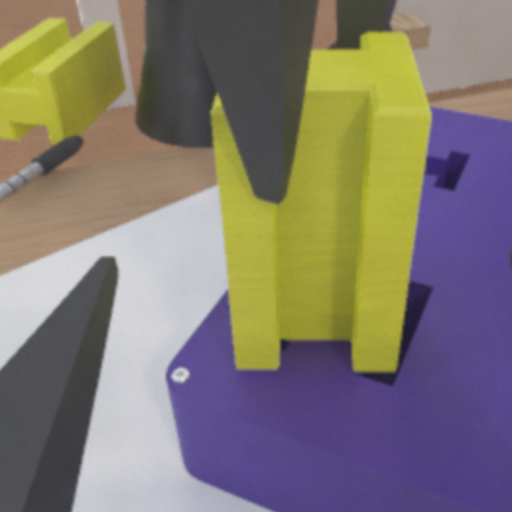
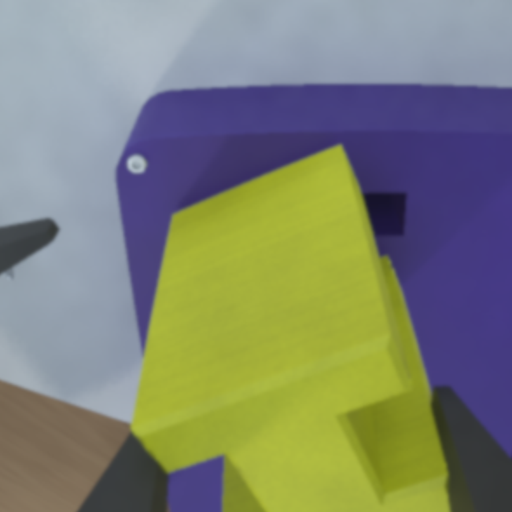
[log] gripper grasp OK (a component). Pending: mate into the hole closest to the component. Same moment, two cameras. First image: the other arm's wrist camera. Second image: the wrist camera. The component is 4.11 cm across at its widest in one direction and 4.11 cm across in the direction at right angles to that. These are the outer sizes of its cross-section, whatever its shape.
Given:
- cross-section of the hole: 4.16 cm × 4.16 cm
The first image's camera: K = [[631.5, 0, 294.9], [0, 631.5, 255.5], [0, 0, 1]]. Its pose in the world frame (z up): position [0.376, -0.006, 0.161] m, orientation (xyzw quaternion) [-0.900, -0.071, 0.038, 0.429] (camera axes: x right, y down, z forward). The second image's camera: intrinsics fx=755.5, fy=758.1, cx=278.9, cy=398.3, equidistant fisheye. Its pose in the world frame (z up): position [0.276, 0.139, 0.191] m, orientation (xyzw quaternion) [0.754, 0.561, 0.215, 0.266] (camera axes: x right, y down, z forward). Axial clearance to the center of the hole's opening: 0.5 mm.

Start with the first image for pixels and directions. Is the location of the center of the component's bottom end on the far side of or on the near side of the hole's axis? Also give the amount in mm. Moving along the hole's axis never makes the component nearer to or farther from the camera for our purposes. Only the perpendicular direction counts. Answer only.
near side, 3.3 mm
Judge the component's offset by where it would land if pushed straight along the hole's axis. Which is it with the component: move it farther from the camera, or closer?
Move it farther from the camera, 3.3 mm.
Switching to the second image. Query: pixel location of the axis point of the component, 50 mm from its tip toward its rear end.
(301, 383)
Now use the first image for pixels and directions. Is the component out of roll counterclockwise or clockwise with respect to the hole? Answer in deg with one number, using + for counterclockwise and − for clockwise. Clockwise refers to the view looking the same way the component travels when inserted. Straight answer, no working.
22
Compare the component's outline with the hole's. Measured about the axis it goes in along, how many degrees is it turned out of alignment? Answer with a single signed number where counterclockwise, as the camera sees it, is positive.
+22 degrees
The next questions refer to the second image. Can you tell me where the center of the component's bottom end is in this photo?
(291, 250)
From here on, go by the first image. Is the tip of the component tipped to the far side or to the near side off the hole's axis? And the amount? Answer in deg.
0°
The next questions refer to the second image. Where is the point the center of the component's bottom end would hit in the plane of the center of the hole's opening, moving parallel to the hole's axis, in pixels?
(291, 249)
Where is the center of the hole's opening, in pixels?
(316, 272)
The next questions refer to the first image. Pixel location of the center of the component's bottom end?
(315, 317)
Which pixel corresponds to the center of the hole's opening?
(344, 311)
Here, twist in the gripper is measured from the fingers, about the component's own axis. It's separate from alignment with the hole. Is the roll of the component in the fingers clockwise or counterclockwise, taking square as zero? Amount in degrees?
counterclockwise, 22°
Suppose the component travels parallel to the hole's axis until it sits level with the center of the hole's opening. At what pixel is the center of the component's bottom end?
(315, 318)
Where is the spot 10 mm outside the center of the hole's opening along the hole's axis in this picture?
(346, 286)
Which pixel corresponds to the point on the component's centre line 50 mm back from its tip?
(318, 165)
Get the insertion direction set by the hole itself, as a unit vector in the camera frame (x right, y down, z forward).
[0.01, 0.78, 0.63]
